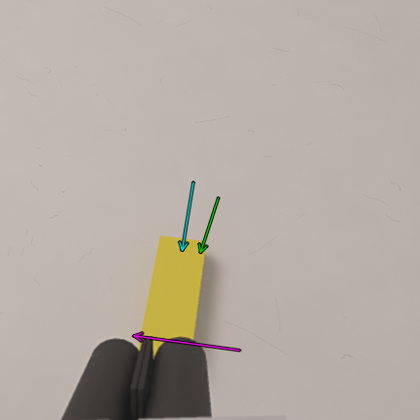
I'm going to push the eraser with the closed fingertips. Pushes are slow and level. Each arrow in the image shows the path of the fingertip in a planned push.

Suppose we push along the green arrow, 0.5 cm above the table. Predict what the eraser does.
It slides along with almost no turn.
